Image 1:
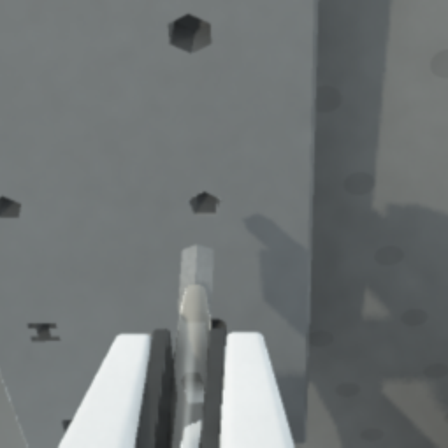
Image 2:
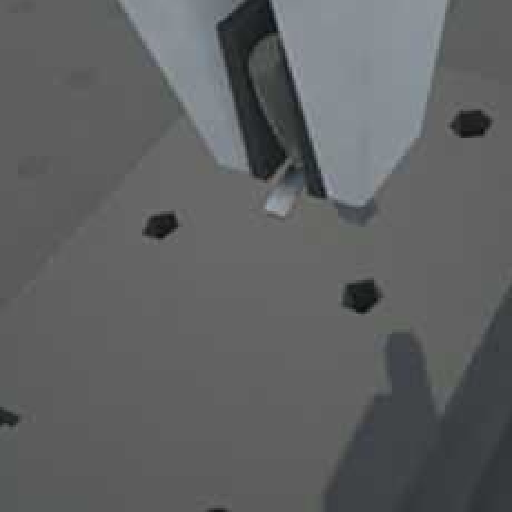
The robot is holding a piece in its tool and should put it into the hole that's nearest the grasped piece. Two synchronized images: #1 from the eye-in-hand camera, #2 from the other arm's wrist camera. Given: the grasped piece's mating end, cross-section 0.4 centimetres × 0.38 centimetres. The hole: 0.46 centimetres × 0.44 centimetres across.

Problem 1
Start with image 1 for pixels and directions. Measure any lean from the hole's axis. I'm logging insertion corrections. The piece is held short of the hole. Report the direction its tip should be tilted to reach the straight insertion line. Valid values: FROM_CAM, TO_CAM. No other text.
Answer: FROM_CAM

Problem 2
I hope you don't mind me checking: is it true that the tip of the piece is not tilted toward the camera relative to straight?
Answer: No

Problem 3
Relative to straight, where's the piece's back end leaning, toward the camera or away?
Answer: It's leaning away from the camera.

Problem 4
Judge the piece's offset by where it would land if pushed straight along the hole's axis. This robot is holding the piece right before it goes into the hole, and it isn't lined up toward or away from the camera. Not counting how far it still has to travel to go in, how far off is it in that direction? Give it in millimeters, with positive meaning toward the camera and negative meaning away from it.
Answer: +3.2 mm

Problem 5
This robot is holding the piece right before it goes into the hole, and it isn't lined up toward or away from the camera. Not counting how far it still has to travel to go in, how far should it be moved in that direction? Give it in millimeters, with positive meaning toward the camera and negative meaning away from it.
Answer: -3.2 mm

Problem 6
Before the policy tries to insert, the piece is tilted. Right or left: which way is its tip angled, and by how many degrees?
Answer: Left, 2 degrees
